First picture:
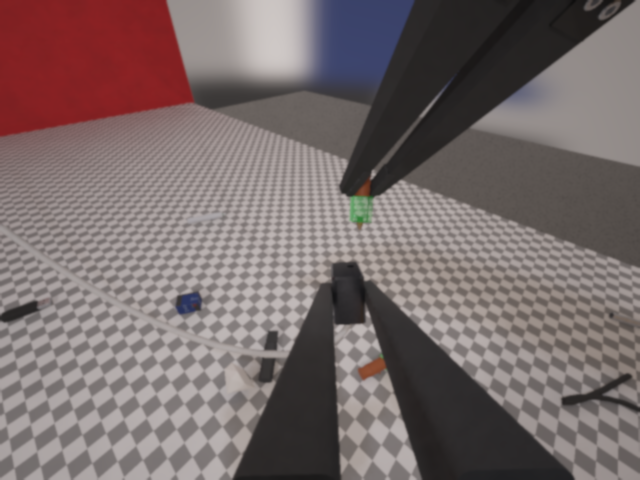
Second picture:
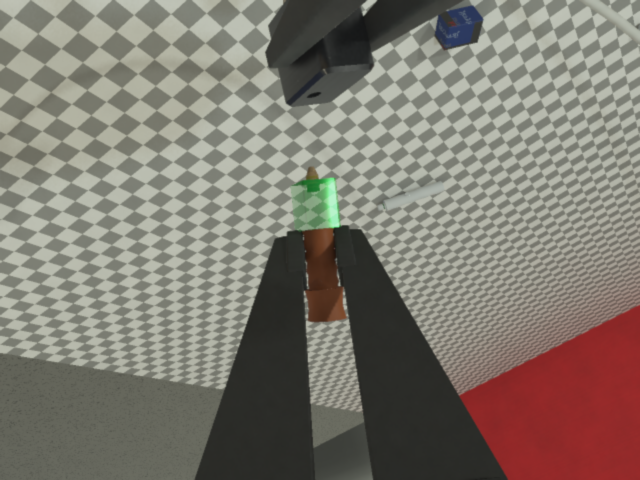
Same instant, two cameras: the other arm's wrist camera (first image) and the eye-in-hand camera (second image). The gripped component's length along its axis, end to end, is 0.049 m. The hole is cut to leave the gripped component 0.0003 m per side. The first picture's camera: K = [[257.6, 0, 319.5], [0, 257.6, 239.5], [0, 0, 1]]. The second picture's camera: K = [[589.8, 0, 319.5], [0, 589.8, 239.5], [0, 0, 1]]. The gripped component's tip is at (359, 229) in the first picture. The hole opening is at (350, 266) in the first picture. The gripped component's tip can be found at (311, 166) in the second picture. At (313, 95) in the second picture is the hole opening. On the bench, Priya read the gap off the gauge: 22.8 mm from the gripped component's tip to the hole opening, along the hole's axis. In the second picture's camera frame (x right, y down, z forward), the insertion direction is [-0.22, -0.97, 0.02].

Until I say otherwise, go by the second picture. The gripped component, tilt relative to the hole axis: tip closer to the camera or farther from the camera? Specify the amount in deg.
0°

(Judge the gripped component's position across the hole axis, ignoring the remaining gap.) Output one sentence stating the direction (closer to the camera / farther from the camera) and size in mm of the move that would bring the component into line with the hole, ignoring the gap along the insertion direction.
Move it 2.6 mm farther from the camera.

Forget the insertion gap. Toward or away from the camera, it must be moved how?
Away from the camera

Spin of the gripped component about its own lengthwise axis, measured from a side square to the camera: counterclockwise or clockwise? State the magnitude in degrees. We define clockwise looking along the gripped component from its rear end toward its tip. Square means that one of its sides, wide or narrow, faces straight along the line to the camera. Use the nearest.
Hard to tell from this view: probably between 42° clockwise and 11° clockwise. I'd look again from closer, or from another side.

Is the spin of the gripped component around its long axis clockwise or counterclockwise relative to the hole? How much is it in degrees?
Hard to tell from this view: probably between 13° clockwise and 17° counterclockwise. I'd look again from closer, or from another side.

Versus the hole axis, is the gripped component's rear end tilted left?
yes

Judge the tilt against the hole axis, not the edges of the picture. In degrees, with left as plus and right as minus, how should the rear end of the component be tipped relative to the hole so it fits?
-7°

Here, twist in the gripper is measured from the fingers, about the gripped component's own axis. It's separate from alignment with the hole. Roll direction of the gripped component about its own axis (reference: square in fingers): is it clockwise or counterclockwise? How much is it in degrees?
Unclear from this view: probably between 27° clockwise and 3° counterclockwise. I'd look again from closer, or from another side.

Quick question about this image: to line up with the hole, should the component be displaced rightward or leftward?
It should be displaced rightward.

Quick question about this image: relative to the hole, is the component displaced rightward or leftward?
It's displaced leftward.
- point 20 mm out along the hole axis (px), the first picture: (349, 234)
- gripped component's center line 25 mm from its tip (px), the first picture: (362, 188)
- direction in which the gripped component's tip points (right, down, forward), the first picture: [-0.04, 0.99, 0.12]
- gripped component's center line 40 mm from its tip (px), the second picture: (324, 292)
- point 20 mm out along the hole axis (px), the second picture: (327, 155)
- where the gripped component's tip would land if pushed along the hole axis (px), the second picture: (295, 97)
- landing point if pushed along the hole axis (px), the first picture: (360, 265)
